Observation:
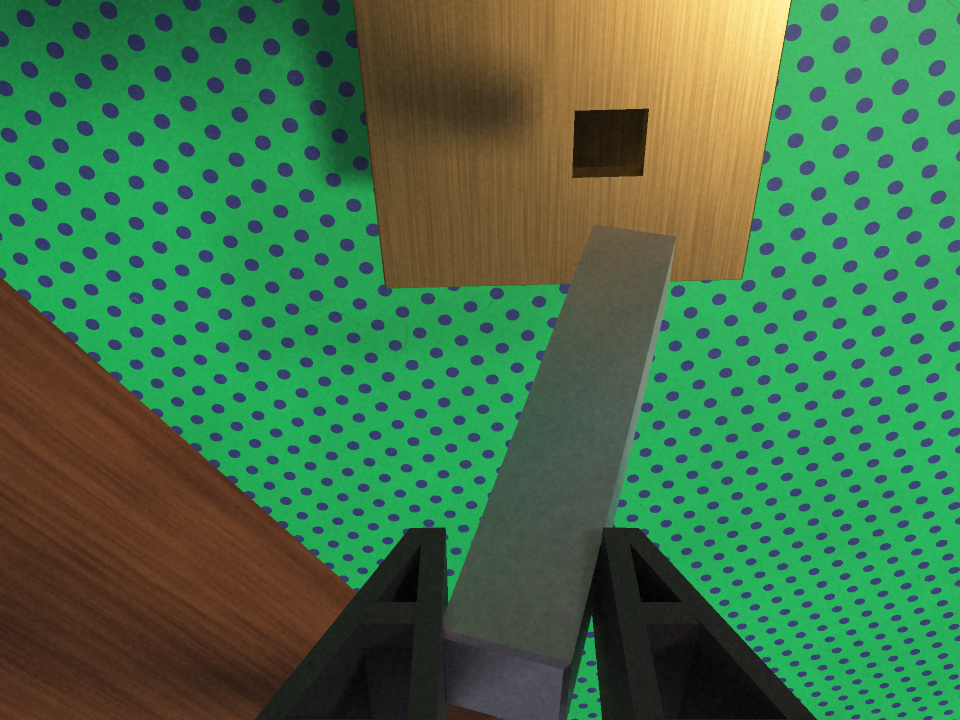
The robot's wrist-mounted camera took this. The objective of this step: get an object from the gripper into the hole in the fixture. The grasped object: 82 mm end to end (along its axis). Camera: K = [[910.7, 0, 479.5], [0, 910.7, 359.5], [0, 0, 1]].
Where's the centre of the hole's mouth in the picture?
(609, 144)
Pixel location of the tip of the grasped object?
(631, 263)
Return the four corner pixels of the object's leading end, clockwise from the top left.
(597, 226), (672, 237), (663, 298), (592, 286)
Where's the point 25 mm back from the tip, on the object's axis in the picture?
(603, 352)
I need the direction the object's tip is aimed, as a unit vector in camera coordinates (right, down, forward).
[0.29, -0.62, 0.73]
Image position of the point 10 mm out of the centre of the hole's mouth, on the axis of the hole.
(615, 165)
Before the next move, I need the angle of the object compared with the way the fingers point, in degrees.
16.7
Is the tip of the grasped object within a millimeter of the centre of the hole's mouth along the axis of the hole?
No
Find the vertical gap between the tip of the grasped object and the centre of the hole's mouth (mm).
48
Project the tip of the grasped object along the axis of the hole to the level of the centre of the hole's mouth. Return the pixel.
(601, 140)
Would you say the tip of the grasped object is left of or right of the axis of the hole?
Left
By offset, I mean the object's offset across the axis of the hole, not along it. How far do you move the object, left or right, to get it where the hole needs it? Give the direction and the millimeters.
1 mm right
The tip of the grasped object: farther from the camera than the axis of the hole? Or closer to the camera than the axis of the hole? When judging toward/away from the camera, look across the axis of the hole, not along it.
Closer
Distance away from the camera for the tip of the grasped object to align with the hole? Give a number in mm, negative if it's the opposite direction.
1
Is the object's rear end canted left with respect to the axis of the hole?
Yes
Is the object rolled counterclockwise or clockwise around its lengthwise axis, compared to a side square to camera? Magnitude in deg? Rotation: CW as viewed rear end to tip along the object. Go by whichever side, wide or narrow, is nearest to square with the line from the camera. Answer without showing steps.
8.3° counterclockwise
